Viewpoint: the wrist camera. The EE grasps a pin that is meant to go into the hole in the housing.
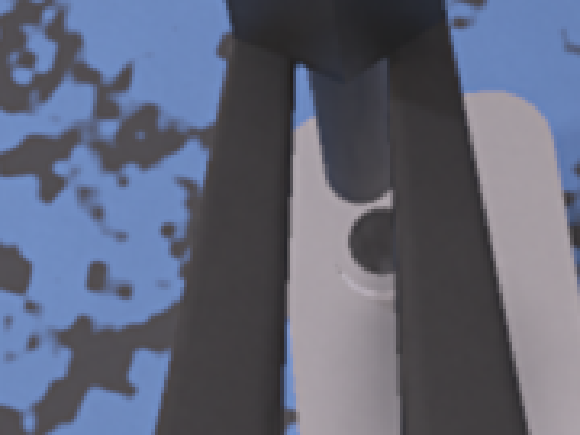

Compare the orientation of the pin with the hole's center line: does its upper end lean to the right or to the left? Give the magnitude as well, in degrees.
Right, 4°
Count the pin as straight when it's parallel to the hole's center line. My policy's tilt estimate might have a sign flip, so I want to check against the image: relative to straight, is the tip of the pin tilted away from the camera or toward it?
The tip is tilted toward the camera.
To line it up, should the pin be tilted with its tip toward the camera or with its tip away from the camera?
Tilt it 3° with its tip away from the camera.
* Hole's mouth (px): [382, 240]
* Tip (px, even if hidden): [361, 170]
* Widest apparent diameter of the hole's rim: 69 px
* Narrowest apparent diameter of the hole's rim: 67 px
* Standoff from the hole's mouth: 28 mm
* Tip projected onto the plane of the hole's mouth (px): [382, 241]
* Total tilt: 4°
